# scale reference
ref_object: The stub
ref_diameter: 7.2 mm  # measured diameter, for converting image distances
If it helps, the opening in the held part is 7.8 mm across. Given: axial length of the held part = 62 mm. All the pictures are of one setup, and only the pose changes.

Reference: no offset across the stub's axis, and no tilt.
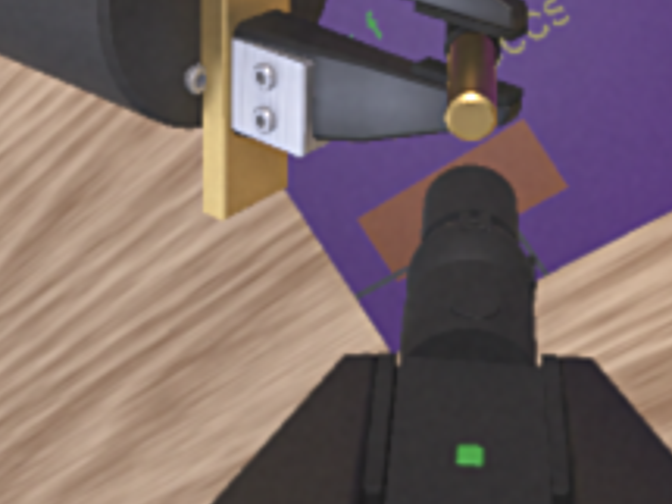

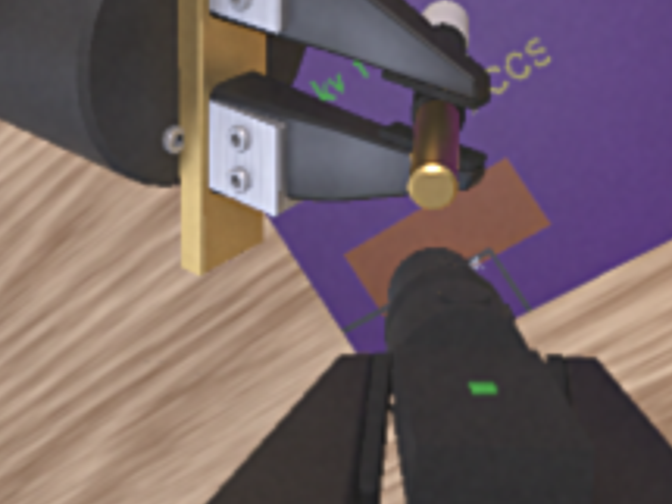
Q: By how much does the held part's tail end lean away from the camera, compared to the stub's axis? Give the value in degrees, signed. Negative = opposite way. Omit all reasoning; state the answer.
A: -20
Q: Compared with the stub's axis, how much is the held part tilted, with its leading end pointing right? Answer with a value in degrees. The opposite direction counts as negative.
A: -6
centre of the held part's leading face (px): (434, 293)
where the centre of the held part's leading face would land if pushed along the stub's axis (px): (440, 181)

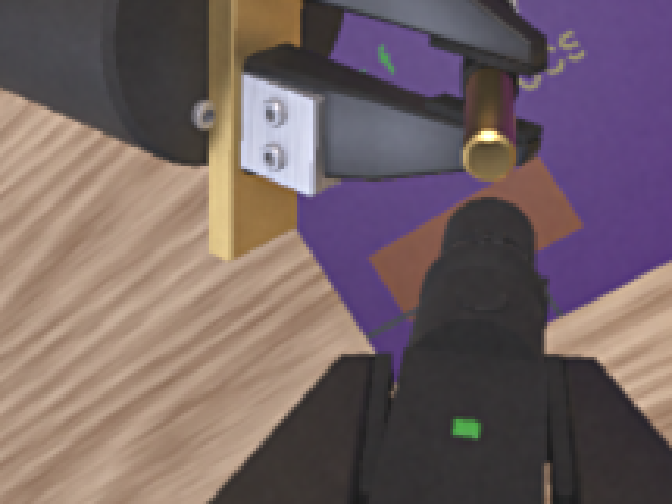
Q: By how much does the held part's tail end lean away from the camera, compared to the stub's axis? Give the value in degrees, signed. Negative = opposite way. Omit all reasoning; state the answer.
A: -7
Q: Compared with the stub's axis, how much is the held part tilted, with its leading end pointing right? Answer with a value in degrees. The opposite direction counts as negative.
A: 3
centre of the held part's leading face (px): (489, 240)
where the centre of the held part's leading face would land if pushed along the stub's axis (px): (490, 184)

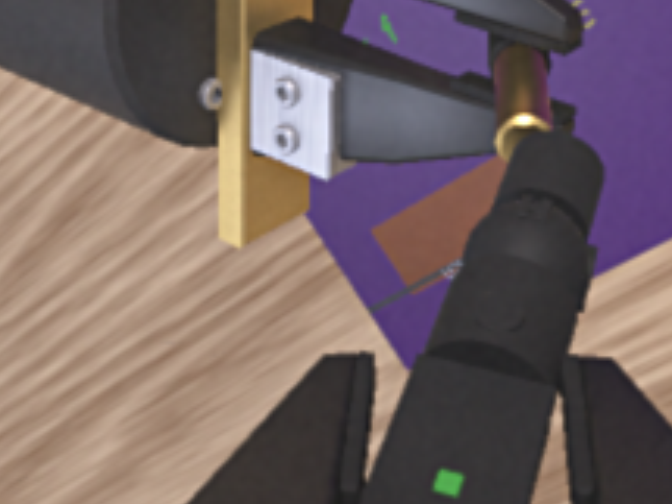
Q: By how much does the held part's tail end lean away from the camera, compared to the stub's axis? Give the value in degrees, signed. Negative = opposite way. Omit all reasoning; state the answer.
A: 10
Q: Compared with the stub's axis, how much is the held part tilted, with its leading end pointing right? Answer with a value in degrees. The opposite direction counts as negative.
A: 16
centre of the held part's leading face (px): (557, 167)
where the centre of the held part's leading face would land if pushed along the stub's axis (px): (555, 144)

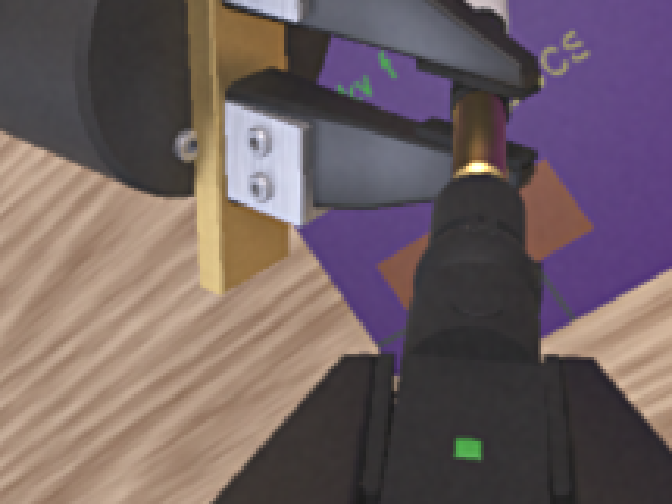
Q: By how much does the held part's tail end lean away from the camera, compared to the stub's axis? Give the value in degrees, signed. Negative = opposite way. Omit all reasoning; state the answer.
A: -1
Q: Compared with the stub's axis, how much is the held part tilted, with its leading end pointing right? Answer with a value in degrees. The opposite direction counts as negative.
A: 1
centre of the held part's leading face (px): (479, 213)
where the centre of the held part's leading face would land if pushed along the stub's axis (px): (479, 192)

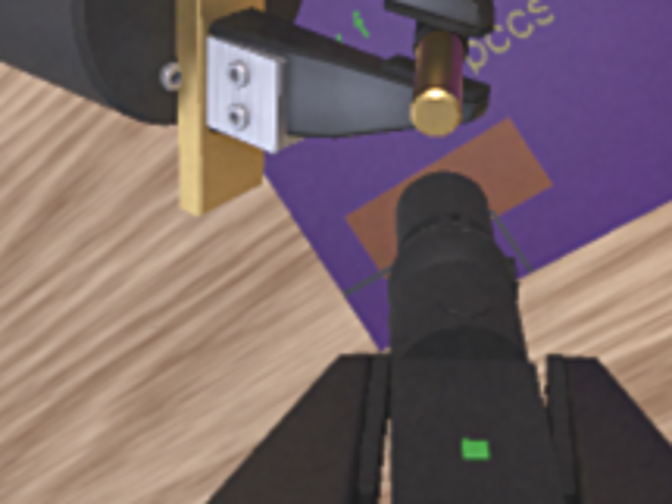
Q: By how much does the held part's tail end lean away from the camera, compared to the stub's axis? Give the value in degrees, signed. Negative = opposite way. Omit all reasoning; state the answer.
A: -2
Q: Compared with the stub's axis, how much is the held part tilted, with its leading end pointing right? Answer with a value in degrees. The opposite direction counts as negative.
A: -5
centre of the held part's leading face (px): (442, 212)
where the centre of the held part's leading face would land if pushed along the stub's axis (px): (447, 116)

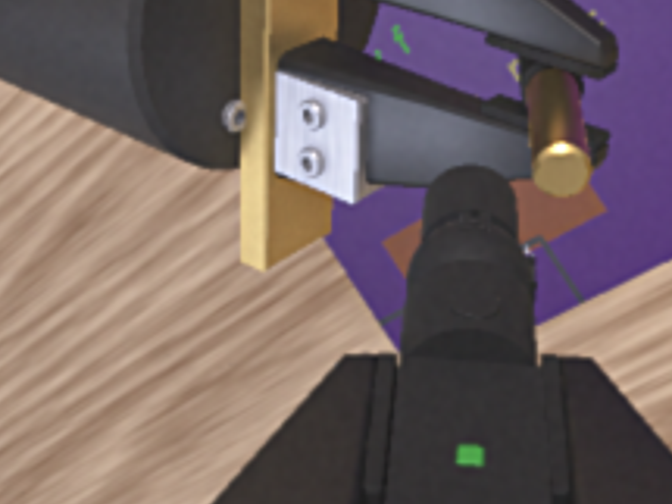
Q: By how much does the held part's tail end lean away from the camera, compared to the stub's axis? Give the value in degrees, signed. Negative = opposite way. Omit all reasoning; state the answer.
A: 0
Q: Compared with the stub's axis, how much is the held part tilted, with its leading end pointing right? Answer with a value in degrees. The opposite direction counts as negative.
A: 0
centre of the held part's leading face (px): (470, 205)
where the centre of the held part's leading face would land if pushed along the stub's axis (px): (470, 204)

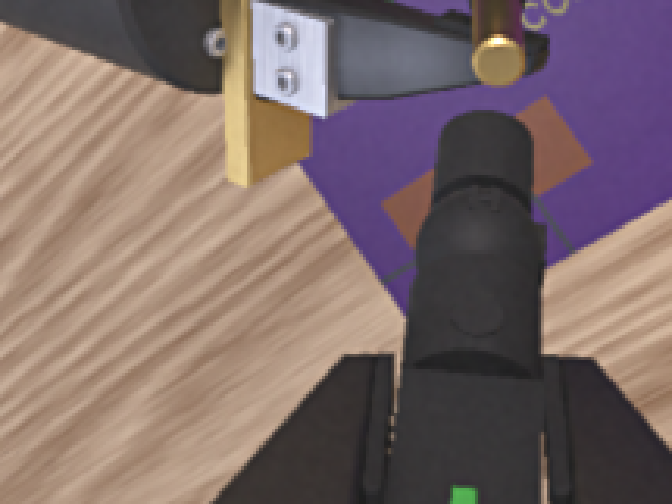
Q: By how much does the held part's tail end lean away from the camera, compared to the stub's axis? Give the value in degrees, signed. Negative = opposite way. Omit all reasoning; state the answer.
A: 16
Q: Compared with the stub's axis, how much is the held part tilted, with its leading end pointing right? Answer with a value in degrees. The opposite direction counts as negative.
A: 3
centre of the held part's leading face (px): (486, 143)
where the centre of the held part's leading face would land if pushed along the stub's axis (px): (485, 64)
